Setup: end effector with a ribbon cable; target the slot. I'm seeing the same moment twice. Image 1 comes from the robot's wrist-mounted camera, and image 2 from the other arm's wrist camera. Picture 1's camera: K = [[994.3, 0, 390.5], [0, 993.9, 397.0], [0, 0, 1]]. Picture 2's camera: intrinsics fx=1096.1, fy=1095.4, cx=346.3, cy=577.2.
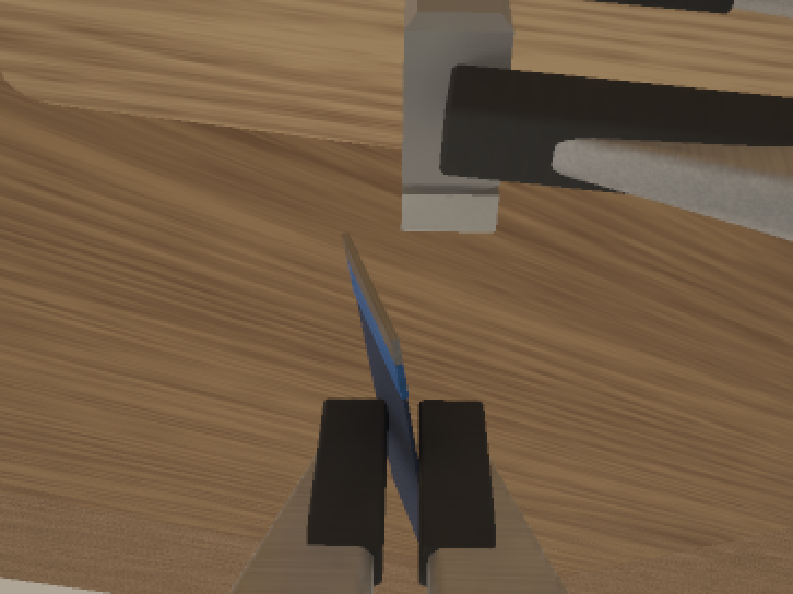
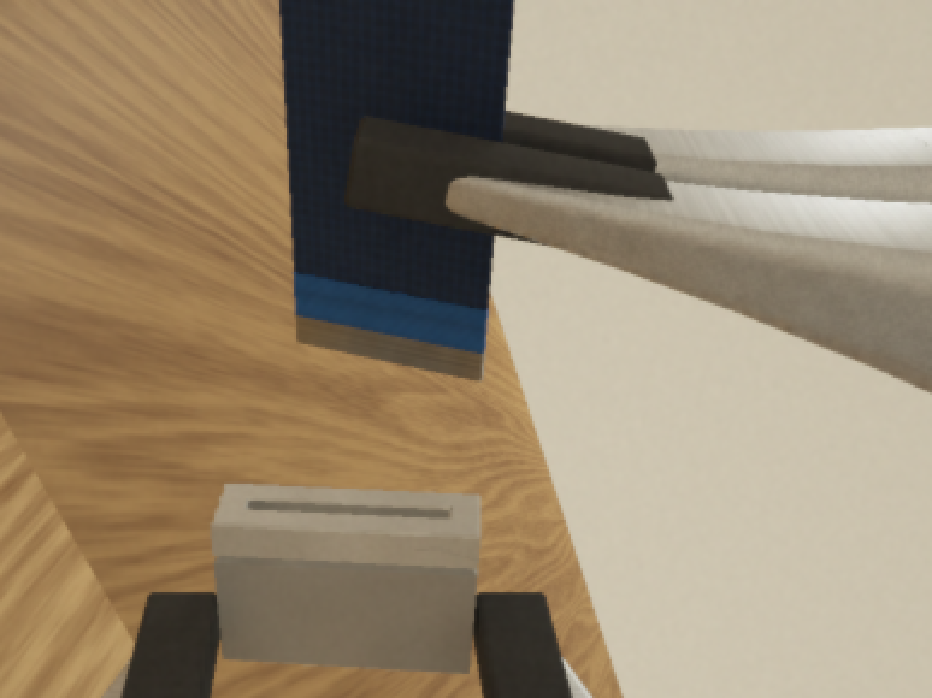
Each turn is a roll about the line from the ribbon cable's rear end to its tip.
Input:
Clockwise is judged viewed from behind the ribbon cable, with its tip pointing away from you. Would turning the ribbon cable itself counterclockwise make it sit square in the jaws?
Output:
yes

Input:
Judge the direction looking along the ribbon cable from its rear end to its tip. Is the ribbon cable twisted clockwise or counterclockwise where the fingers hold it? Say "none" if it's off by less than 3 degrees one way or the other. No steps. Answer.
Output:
clockwise
